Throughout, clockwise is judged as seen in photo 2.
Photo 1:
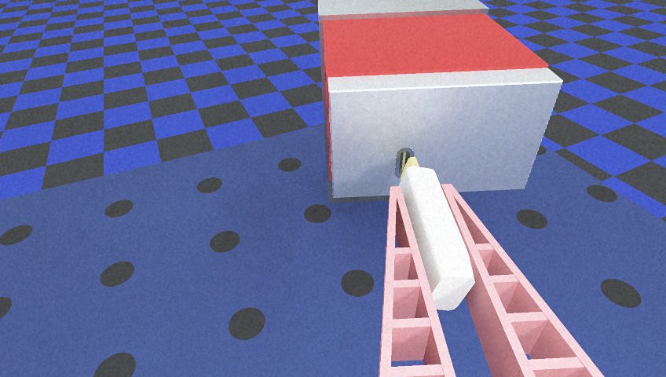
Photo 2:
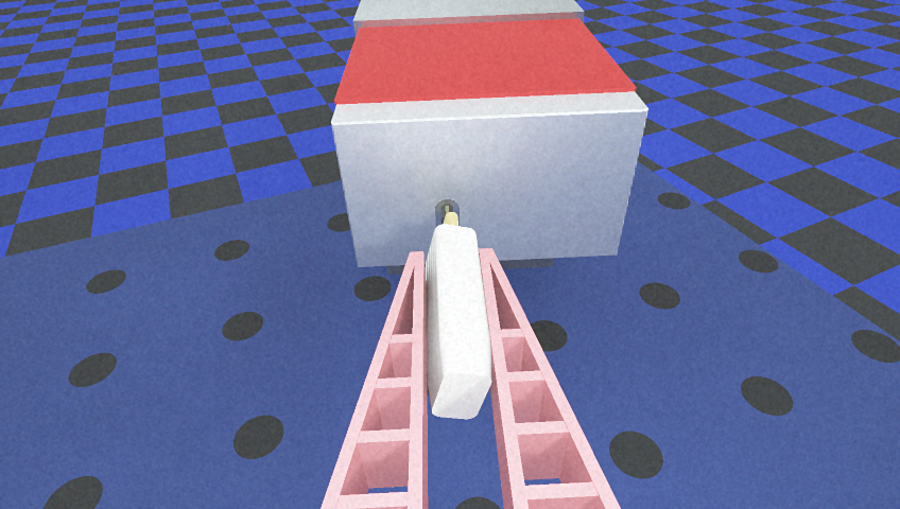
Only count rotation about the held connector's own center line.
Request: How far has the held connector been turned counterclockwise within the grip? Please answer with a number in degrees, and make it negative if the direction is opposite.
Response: -15
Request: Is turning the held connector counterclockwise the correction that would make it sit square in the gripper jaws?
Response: Yes
